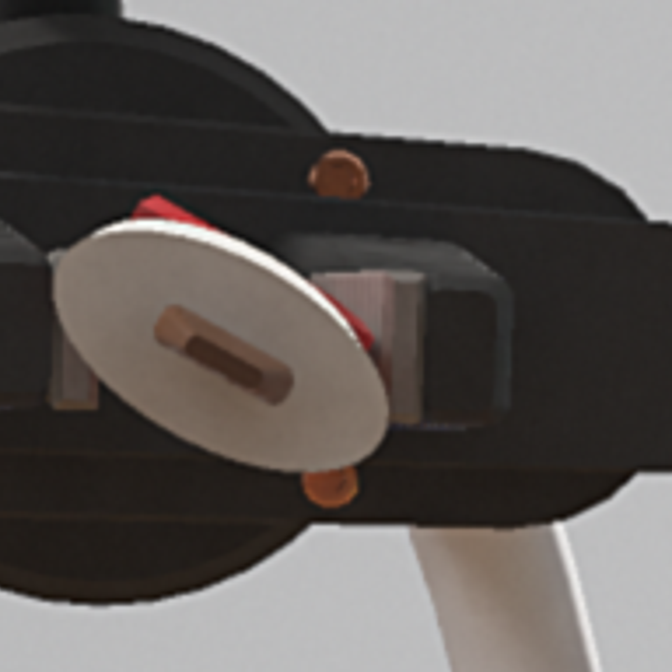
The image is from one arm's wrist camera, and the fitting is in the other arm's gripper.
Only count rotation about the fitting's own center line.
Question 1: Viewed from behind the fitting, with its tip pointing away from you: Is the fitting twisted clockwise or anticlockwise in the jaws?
anticlockwise
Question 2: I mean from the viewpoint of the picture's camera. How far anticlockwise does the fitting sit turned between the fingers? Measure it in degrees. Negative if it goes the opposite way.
-27
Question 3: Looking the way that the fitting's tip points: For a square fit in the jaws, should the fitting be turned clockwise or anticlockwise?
clockwise
